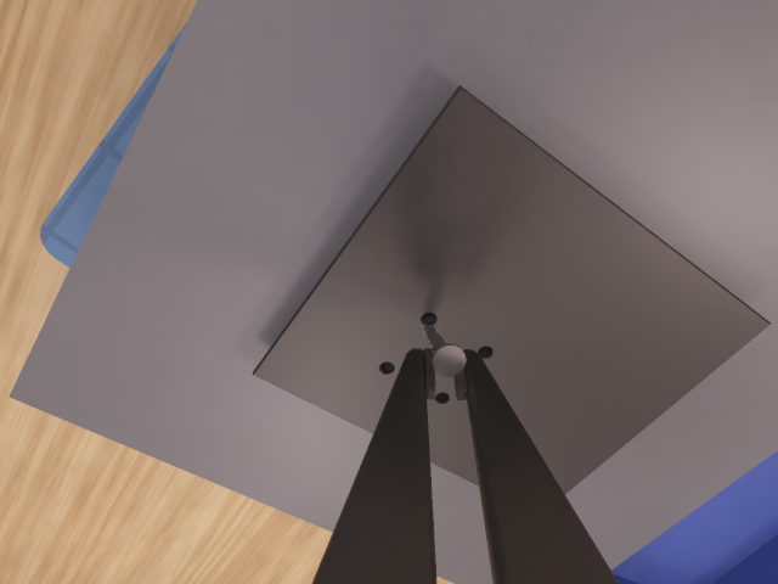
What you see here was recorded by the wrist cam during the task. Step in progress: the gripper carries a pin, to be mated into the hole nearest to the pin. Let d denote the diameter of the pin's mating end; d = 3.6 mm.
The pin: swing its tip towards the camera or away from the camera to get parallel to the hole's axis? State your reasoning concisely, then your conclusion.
Tip at (426, 324)
20 mm back along its center line: (442, 351)
If it were straight, that would be at (433, 370)
The difference has a component of 15.2 px towards the camera
At about 3.33 px/mm, that's 15.2 / 3.33 = 4.6 mm
Its back end leans asin(4.6 / 20) = 13° that way, so its tip points away from the camera
Answer: Towards
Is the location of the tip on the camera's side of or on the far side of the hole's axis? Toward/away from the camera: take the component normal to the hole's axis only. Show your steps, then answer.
Tip at (426, 324), hole at (429, 319)
Gap along the axis ≈ 0.5 mm
Pushed straight in, it lands at (426, 323)
Its miss has a component of 3.9 px away from the camera
Scale that way ≈ 3.07 px/mm
Offset = 3.9 / 3.07 = 1.3 mm
Answer: Far side
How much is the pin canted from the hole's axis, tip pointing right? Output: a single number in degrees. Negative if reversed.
-9
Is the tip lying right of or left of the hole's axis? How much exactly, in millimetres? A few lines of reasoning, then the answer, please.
Tip at (426, 324), hole at (429, 319)
Gap along the axis ≈ 0.5 mm
Pushed straight in, it lands at (426, 323)
Its miss has a component of 3.6 px left
Scale that way ≈ 3.67 px/mm
Offset = 3.6 / 3.67 = 1.0 mm
Answer: 1.0 mm left
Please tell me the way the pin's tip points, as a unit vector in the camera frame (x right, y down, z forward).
[-0.14, -0.26, 0.96]
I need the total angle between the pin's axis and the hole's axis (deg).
16
